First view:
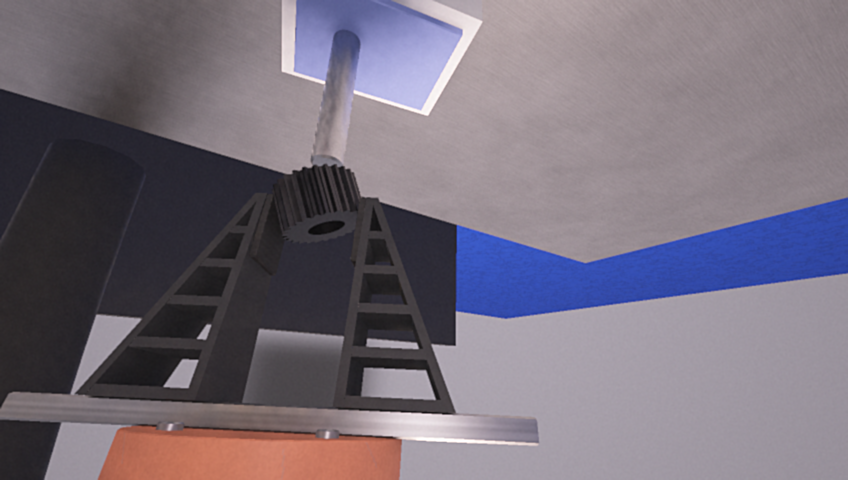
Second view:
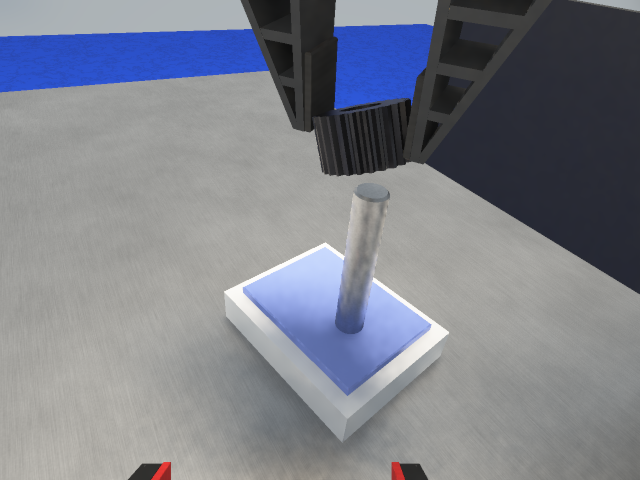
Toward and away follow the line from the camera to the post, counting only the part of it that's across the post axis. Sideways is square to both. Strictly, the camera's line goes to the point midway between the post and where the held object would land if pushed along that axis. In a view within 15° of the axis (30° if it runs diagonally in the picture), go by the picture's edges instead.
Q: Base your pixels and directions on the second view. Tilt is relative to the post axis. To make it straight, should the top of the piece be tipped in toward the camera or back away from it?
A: It should be tipped 13 degrees in toward the camera.
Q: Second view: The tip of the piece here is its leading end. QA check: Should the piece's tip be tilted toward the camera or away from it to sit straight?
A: The tip should be tilted 13° away from the camera.
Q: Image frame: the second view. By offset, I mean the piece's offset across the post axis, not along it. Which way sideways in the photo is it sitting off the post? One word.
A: left
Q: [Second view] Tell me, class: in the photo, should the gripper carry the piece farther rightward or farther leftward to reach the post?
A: It should carry it farther rightward.
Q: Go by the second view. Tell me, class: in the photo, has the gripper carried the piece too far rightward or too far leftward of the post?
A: It has carried it too far leftward.
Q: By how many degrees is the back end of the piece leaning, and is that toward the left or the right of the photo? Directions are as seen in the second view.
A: 17°, toward the left.
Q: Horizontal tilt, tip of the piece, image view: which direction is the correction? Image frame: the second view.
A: Left
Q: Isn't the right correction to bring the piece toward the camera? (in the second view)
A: No
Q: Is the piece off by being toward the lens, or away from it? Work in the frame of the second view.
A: Toward the lens, 8.0 mm.
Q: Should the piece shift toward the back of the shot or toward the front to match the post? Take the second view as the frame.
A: Toward the back
